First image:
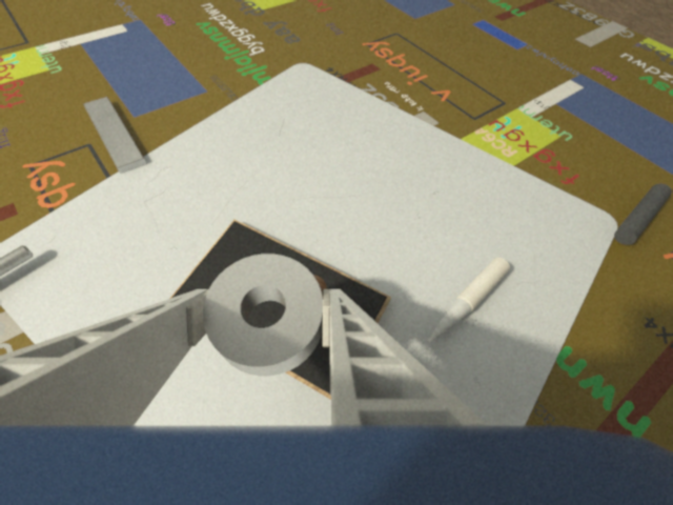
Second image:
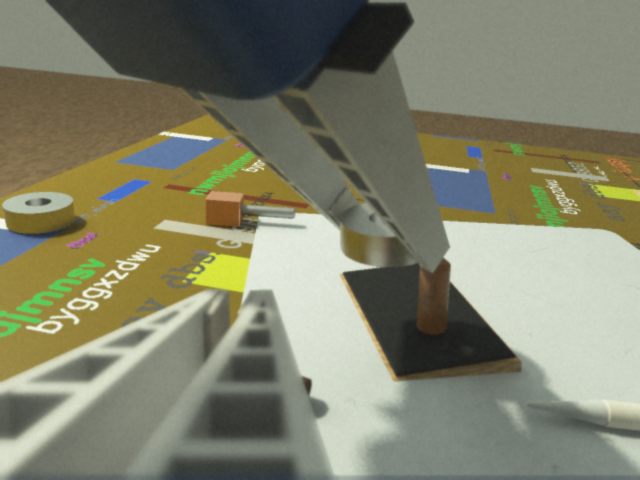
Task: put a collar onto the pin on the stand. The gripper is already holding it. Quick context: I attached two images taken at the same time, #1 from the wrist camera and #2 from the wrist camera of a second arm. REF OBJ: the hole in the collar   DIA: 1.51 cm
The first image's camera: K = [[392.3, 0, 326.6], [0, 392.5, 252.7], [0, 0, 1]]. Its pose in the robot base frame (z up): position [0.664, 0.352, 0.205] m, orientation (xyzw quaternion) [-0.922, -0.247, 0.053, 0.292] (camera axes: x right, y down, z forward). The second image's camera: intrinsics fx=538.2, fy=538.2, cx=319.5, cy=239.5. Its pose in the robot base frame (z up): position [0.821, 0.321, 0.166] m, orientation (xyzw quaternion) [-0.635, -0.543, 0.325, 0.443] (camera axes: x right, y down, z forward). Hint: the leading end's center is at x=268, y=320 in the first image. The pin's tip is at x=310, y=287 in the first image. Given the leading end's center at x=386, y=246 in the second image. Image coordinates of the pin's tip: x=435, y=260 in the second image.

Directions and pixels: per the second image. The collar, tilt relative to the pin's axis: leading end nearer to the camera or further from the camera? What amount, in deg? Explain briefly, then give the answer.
Leading end at x=386, y=246
10 mm back along its center line: x=386, y=225
If it were straight, that would be at x=387, y=225
The difference has a component of 0.0 px further from the camera
At about 0.94 px/mm, that's 0.0 / 0.94 = 0.0 mm
Its tail end leans asin(0.0 / 10) = 0° that way
=> 0°

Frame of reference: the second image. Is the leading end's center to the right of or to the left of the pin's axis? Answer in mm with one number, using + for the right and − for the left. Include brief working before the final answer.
Leading end at x=386, y=246, pin at x=435, y=260
Gap along the axis ≈ 7.0 mm
Pushed straight on, it lands at x=386, y=261
Its miss has a component of 49.6 px to the left
Scale that way ≈ 2.35 px/mm
Offset = 49.6 / 2.35 = 21.1 mm
=> -21.1

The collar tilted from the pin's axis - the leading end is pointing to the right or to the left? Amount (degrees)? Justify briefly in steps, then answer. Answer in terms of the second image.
Leading end at x=386, y=246
10 mm back along its center line: x=386, y=225
If it were straight, that would be at x=387, y=225
The difference has a component of 0.1 px to the left
At about 2.4 px/mm, that's 0.1 / 2.4 = 0.0 mm
Its tail end leans asin(0.0 / 10) = 0° that way
=> 0°

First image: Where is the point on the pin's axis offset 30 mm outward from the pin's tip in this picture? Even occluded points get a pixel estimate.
x=306, y=249

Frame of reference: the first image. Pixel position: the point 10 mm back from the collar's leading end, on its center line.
x=264, y=309

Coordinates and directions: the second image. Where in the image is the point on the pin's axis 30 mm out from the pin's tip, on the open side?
x=440, y=194

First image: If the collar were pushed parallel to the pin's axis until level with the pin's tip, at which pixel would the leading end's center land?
x=271, y=326
